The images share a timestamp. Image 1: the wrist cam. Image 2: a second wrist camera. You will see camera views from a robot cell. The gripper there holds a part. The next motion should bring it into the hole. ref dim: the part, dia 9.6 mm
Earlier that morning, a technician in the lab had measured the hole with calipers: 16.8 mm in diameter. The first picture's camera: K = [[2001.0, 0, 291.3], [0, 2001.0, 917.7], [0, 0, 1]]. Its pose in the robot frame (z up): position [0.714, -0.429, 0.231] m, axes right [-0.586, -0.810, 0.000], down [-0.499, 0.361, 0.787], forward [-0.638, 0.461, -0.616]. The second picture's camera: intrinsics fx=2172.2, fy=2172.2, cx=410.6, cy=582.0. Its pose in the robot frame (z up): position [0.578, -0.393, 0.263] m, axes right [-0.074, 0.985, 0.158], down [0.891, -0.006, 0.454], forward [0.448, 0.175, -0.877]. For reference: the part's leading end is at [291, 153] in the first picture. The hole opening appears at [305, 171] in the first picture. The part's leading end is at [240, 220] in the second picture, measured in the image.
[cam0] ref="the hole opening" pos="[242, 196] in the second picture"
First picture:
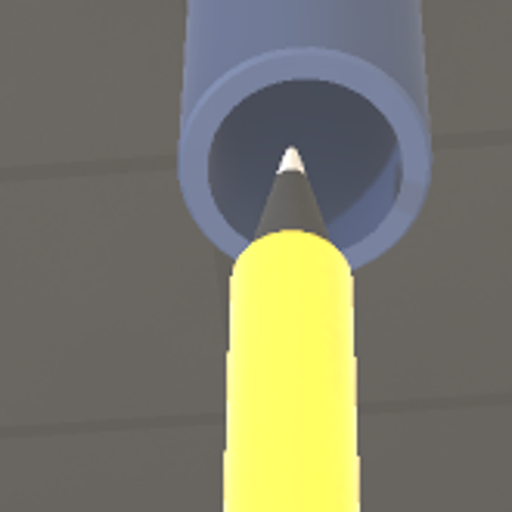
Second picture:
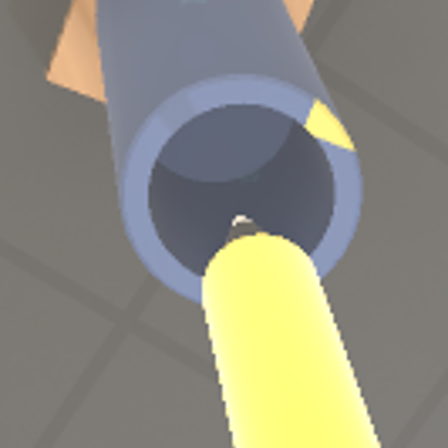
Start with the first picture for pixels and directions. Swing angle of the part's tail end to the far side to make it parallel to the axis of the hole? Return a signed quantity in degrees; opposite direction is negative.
0
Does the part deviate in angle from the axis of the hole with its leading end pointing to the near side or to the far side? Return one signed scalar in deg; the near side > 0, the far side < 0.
0
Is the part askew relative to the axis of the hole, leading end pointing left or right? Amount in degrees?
0 deg
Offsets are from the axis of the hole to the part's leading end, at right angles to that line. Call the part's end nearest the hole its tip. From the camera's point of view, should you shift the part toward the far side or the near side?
The far side
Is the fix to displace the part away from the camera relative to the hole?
Yes
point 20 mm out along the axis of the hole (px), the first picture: [306, 311]
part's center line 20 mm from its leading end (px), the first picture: [291, 293]
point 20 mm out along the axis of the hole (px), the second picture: [264, 269]
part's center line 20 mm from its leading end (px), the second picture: [261, 295]
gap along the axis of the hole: 0.02 cm
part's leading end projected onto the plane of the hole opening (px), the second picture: [240, 219]
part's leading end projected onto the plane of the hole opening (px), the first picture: [291, 152]
